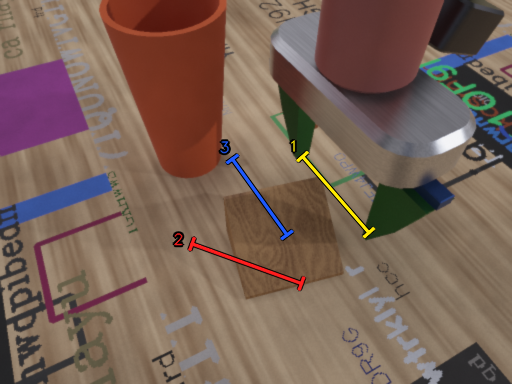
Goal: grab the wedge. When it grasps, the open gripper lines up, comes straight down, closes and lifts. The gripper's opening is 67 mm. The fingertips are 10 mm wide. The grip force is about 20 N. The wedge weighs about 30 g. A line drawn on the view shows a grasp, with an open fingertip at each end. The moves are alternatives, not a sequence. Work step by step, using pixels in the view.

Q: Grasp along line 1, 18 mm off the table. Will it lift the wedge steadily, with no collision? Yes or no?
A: Open fingertips: (302, 156) and (368, 232)
Way in: clear.
Between the pads: nothing. They close 3 mm to the side of it.
Answer: No

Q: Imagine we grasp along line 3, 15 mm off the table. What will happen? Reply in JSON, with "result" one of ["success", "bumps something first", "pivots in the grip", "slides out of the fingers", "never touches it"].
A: Open fingertips: (232, 159) and (287, 234)
Way in: a finger hits the cup at (211, 21).
Answer: {"result": "bumps something first"}
